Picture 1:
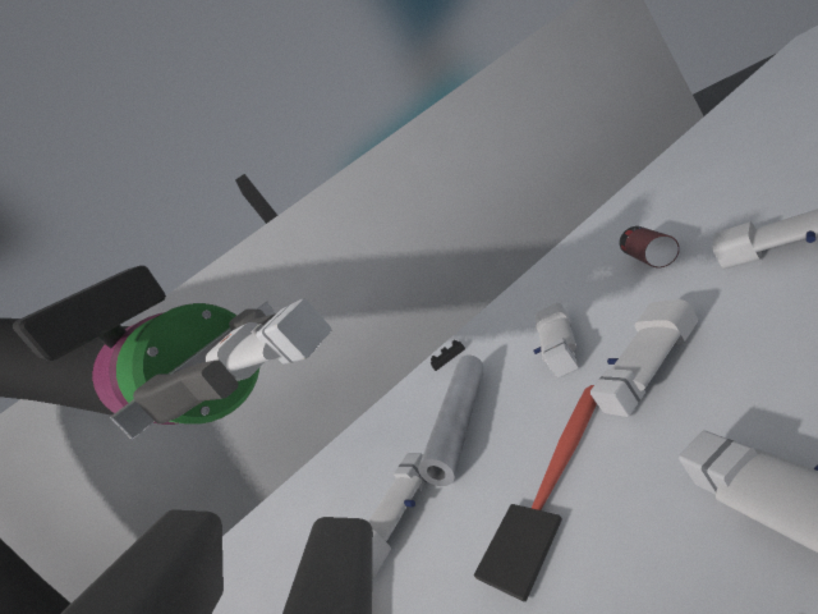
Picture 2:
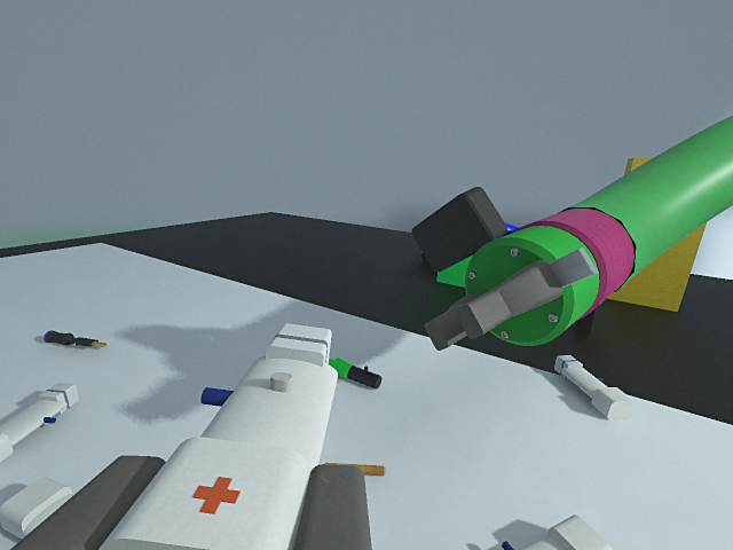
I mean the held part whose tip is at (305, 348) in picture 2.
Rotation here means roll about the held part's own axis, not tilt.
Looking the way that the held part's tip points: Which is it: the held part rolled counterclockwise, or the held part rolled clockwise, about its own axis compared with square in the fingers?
clockwise
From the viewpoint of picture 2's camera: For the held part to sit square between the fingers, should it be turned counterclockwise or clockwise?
counterclockwise
